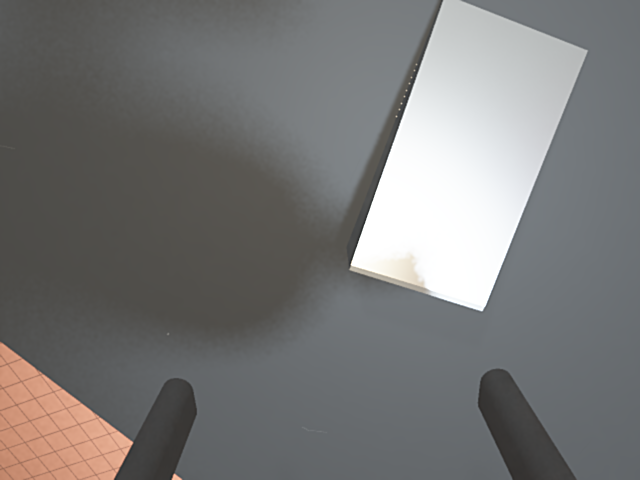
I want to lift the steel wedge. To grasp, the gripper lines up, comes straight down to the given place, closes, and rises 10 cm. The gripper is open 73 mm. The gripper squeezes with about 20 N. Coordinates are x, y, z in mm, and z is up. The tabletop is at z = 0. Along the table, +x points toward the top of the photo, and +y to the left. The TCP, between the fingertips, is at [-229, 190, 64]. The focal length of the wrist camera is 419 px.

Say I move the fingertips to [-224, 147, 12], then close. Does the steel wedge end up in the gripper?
No.

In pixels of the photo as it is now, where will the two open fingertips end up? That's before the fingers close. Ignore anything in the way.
[352, 287] and [550, 280]

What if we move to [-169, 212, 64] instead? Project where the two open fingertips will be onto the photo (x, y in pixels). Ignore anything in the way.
[62, 165] and [410, 150]

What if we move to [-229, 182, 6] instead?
[259, 292] and [447, 286]

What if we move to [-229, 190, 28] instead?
[226, 323] and [441, 316]

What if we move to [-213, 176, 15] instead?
[270, 262] and [476, 255]

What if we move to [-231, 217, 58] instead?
[106, 386] and [369, 378]
